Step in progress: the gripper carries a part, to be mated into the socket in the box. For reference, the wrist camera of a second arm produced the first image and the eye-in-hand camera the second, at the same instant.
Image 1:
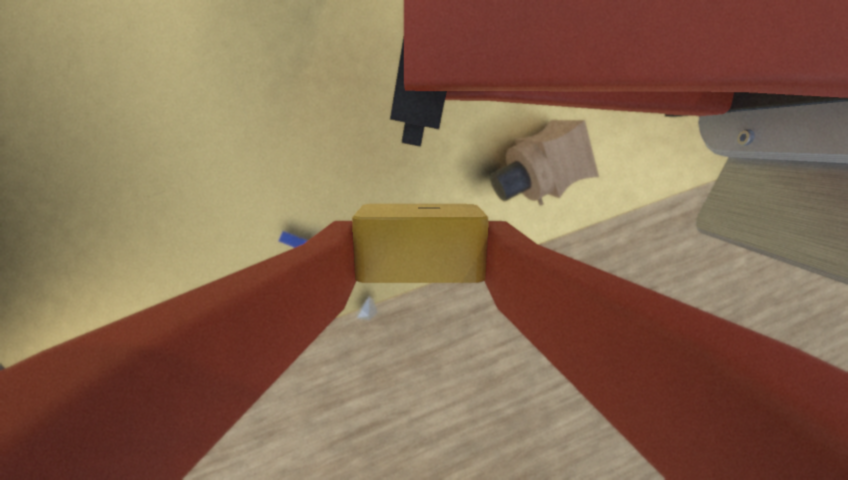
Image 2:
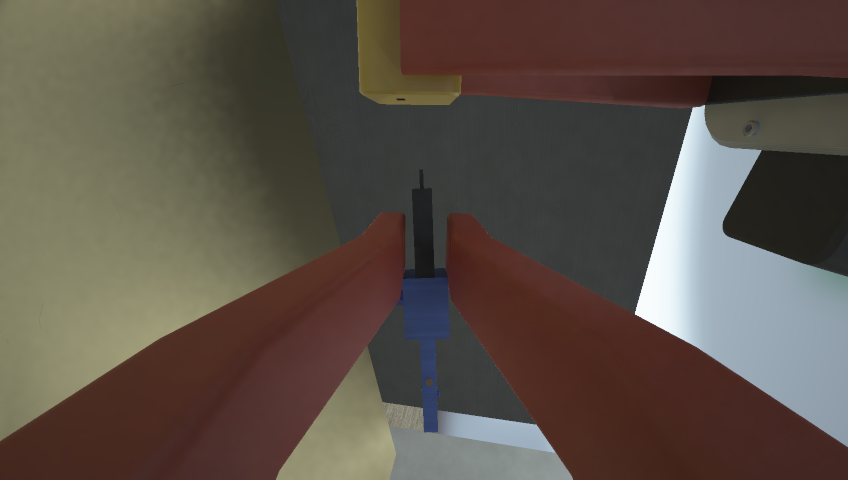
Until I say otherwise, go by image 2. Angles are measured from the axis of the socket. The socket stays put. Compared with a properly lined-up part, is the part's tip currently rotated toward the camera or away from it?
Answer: The tip is rotated 11° away from the camera.
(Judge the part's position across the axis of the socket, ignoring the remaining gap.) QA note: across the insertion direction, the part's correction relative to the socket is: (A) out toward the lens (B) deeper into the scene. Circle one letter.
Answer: A
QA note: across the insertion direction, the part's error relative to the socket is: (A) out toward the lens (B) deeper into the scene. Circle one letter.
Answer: B
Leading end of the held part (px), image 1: (411, 144)
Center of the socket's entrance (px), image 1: (429, 207)
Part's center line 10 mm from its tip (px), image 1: (417, 107)
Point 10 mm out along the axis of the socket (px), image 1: (429, 175)
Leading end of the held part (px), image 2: (421, 170)
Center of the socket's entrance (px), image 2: (400, 99)
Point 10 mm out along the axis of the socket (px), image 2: (401, 138)
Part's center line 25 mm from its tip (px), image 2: (424, 254)
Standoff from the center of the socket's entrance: 19.0 mm
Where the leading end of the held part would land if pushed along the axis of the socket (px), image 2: (422, 101)
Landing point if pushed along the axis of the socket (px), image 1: (411, 211)
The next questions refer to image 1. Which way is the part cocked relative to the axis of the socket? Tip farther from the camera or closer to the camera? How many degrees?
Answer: 3° farther
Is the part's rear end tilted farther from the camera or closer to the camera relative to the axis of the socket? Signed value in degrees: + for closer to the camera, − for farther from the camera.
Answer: 3
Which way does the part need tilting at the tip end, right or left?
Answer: Right
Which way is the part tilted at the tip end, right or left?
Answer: Left
